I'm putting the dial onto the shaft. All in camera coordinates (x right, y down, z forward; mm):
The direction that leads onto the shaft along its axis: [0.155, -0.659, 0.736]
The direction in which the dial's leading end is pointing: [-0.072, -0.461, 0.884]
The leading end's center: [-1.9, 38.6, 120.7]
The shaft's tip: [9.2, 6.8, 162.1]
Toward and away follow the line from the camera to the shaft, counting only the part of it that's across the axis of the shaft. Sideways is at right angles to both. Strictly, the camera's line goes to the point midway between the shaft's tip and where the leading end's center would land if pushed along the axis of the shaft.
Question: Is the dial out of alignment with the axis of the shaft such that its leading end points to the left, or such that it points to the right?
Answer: left

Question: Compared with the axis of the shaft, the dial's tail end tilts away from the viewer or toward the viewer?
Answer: toward

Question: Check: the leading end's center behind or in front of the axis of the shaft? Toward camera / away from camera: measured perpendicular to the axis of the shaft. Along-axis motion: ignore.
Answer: in front

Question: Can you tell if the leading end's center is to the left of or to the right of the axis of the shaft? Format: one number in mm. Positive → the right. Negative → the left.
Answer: -3.3
